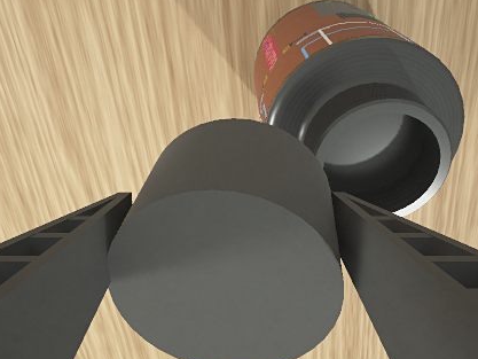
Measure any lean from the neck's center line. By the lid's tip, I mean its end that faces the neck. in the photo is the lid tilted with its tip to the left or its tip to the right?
right
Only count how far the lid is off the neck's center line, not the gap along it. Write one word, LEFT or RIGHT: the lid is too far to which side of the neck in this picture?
LEFT
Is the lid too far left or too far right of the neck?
left
